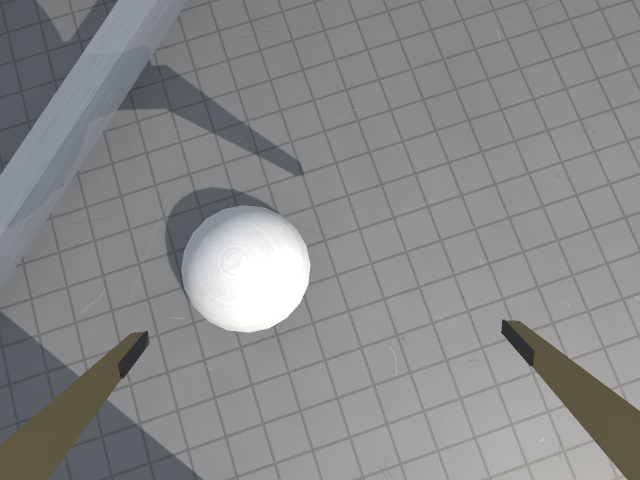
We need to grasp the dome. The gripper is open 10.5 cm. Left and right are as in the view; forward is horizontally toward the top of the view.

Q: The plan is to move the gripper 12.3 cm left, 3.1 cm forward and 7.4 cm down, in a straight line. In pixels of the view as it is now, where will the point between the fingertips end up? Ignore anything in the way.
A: [69, 259]

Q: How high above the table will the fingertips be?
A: 1.2 cm

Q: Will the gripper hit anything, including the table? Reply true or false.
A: true

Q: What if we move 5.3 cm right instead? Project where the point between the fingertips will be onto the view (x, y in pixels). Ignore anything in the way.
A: [503, 331]

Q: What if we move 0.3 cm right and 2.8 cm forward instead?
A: [332, 237]
